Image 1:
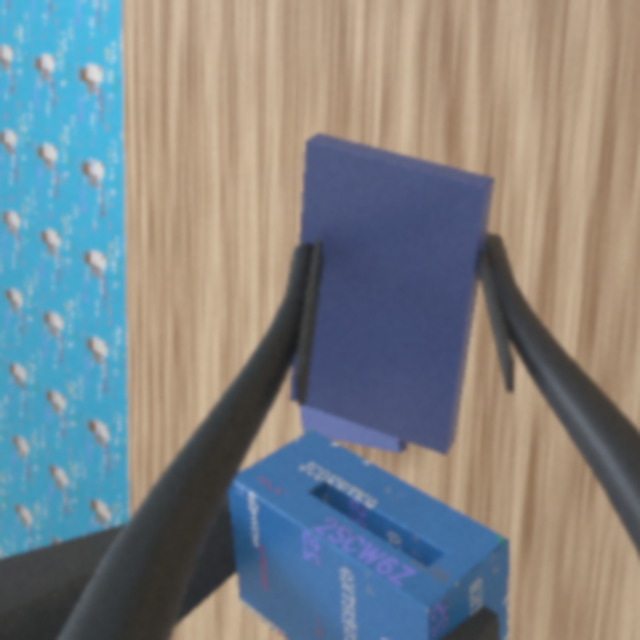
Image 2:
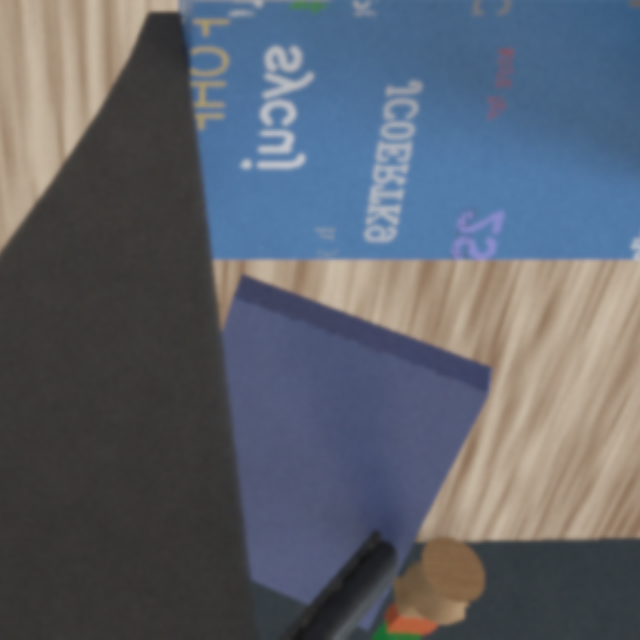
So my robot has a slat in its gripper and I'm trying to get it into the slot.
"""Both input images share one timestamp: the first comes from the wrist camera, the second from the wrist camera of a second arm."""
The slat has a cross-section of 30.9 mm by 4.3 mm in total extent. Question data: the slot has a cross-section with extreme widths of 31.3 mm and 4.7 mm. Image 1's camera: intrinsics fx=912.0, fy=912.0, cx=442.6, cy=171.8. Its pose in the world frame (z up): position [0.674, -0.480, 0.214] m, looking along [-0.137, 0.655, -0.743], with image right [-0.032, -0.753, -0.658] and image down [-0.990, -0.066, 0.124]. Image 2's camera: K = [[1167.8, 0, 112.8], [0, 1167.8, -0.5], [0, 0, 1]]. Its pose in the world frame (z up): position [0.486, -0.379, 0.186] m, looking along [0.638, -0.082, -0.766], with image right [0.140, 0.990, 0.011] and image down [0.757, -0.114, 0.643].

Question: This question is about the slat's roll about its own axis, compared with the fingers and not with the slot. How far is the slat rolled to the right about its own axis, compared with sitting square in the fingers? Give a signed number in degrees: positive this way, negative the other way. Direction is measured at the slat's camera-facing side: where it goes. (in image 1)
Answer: -25

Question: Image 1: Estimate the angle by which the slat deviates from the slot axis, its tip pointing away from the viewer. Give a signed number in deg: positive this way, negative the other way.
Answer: 6

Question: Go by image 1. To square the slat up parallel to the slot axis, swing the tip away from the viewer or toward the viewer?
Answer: Toward

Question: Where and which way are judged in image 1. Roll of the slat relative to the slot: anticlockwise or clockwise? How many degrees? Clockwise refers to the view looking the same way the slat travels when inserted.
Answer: 20 degrees anticlockwise

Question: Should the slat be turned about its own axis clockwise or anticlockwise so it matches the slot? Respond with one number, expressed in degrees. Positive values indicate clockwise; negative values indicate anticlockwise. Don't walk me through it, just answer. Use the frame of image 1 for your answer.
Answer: 20

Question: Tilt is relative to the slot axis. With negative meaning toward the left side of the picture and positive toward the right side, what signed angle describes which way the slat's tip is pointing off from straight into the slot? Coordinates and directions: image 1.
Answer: -7°

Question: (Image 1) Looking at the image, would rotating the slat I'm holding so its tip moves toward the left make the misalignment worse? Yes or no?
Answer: Yes
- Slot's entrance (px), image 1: (374, 520)
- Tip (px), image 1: (370, 421)
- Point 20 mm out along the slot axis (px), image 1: (370, 428)
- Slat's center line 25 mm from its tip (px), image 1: (383, 302)
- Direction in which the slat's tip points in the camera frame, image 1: [-0.12, 0.91, 0.40]
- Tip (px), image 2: (361, 330)
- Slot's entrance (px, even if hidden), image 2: (384, 196)
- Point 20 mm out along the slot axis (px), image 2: (363, 323)
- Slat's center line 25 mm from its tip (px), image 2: (310, 458)
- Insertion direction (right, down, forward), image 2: [0.00, -0.84, -0.55]
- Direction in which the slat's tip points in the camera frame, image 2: [0.15, -0.82, -0.55]
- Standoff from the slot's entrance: 21 mm
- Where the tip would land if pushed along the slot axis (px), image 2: (383, 195)
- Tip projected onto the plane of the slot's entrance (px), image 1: (374, 519)
